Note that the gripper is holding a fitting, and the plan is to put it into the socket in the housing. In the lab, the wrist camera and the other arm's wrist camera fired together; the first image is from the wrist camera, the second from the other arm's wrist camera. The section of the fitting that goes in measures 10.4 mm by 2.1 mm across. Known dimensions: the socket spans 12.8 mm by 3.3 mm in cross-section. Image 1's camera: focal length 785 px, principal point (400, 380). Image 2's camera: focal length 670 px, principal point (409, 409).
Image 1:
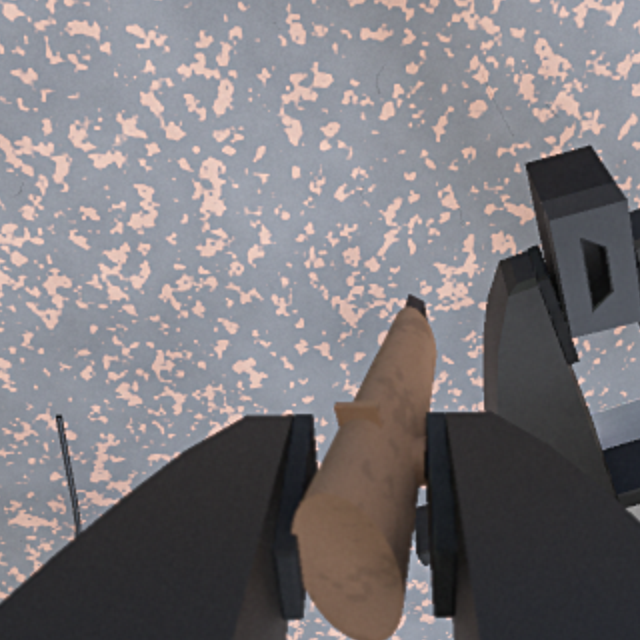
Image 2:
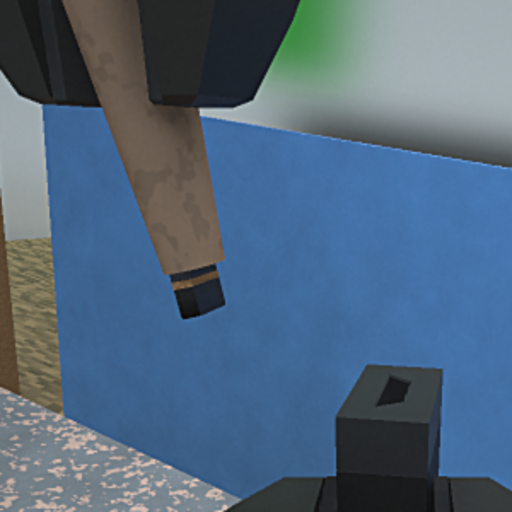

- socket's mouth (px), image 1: (598, 272)
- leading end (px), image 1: (421, 321)
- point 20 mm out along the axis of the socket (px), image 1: (630, 338)
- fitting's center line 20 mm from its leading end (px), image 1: (398, 401)
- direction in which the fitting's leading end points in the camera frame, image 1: [0.17, -0.58, 0.79]
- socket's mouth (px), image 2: (394, 390)
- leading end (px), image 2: (207, 311)
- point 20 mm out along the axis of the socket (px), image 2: (396, 244)
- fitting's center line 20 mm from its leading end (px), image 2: (169, 167)
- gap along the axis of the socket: 9 mm
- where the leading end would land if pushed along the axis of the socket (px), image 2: (213, 368)
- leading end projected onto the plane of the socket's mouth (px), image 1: (419, 294)
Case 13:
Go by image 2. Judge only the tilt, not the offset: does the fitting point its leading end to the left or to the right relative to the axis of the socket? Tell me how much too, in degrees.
10° right
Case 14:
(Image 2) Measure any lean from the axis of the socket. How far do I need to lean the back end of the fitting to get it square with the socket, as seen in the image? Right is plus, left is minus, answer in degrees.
10°
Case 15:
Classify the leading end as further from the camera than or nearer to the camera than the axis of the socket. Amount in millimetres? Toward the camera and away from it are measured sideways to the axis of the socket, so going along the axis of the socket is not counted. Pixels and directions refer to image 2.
12 mm further
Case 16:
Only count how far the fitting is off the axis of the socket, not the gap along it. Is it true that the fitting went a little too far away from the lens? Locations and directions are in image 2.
Yes
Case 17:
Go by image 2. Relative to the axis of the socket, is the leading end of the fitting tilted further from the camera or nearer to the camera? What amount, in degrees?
4° nearer
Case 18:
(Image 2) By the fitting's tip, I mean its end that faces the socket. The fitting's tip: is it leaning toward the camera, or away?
toward
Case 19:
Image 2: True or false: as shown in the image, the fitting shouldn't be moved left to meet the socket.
True
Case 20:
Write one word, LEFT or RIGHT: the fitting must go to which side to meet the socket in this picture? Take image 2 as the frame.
RIGHT
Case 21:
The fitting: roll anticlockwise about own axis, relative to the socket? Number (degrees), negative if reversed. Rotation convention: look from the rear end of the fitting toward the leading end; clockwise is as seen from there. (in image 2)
-7
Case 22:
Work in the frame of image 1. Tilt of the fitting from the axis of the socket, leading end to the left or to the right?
right
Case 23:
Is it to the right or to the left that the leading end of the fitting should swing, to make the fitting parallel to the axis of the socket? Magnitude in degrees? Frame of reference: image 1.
11° left
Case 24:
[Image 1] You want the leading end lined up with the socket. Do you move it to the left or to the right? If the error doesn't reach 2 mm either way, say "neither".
right
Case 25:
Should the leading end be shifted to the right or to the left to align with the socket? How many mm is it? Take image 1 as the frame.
28 mm right
